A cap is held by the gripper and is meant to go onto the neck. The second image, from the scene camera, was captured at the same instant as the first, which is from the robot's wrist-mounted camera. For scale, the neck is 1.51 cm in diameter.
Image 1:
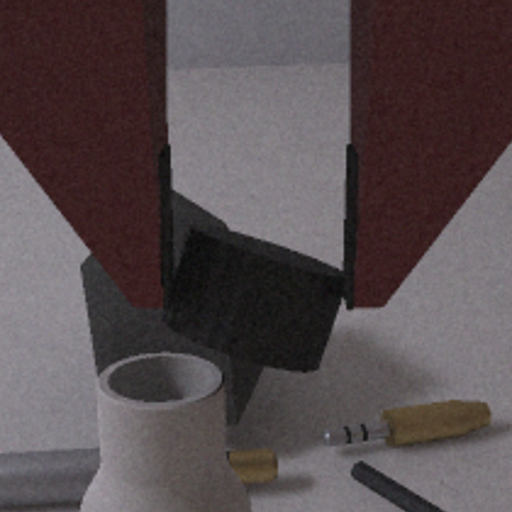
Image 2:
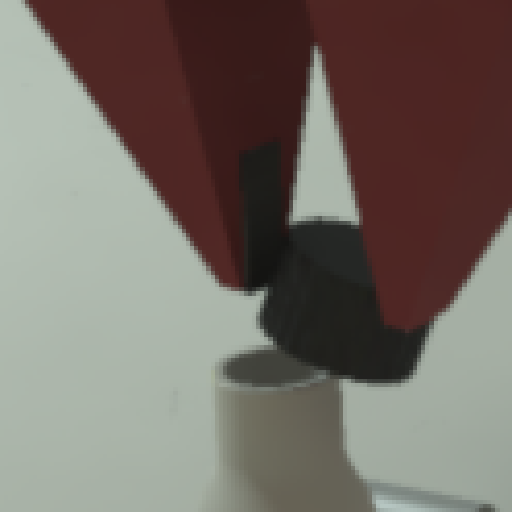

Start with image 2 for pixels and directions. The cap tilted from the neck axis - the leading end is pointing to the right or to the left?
left
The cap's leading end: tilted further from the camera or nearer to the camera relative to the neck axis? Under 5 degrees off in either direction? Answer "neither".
neither
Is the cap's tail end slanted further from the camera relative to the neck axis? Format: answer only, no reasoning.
no
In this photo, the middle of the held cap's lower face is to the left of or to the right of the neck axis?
right
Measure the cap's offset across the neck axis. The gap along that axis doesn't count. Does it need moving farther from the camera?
Yes.
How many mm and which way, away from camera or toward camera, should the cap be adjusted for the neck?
6.0 mm away from the camera.
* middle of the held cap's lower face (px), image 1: [239, 341]
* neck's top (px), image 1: [160, 378]
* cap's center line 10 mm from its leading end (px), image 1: [267, 260]
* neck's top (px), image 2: [275, 366]
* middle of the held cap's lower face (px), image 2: [336, 343]
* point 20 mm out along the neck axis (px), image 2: [264, 202]
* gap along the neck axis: 0.46 cm
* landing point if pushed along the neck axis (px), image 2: [338, 381]
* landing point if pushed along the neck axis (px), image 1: [240, 378]
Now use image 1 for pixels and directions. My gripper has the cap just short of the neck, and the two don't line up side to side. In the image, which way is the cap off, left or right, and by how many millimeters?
Right, 9.3 mm
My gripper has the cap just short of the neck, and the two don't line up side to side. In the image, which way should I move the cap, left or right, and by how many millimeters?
Left, 9.3 mm
